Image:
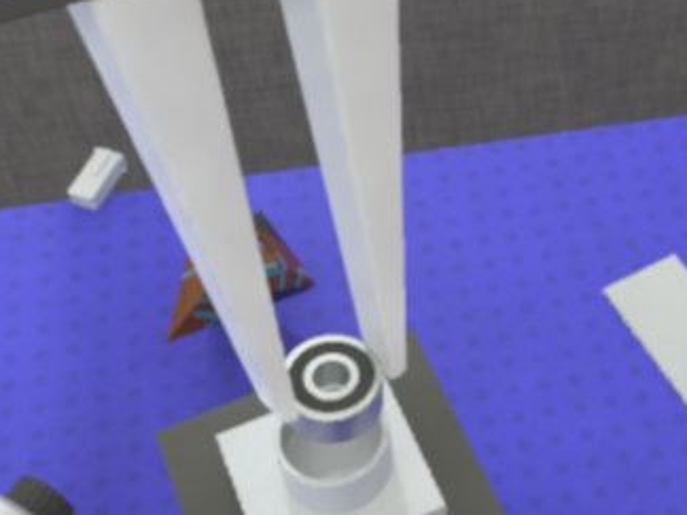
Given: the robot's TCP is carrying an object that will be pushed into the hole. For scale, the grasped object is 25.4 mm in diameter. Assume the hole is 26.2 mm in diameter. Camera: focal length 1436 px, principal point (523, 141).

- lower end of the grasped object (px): (333, 400)
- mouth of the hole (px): (331, 433)
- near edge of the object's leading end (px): (342, 442)
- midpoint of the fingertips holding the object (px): (335, 390)
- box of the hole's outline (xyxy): [279, 388, 382, 480]
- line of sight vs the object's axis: 34 degrees
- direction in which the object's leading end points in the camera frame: [-0.05, 0.70, 0.71]
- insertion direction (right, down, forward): [0.01, 0.64, 0.77]
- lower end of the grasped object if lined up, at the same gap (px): (327, 417)
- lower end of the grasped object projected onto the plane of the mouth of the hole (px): (336, 416)
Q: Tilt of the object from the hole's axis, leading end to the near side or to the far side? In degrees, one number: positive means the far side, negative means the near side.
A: -4
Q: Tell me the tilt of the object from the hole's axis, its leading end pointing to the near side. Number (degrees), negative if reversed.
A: 4
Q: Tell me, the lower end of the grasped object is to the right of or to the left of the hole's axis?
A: right
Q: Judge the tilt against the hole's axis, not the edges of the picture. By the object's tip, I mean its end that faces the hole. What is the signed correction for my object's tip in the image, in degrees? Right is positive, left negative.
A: 4°
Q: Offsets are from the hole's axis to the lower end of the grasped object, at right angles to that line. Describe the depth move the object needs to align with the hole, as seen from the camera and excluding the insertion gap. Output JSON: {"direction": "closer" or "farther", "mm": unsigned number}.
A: {"direction": "closer", "mm": 4}
